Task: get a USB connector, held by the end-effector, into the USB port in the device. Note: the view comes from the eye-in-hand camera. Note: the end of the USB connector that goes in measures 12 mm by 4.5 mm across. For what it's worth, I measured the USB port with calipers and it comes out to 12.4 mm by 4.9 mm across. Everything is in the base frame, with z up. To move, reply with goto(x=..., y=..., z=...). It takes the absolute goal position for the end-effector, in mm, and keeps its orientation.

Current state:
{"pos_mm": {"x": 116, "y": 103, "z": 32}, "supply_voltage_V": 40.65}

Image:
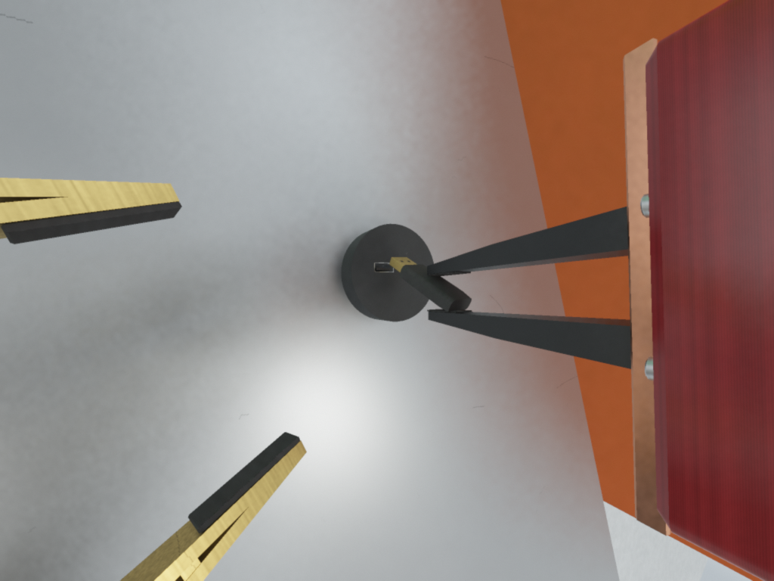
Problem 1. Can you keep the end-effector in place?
goto(x=116, y=103, z=32)
